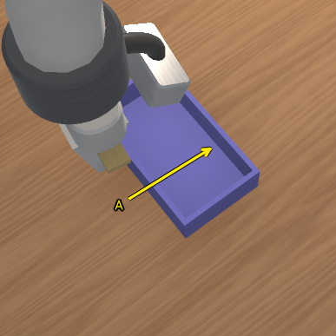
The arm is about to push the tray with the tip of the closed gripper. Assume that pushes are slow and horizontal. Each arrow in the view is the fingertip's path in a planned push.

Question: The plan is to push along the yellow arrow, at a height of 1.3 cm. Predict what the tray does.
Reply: It slides, and turns counterclockwise by about 35° (seen from above).
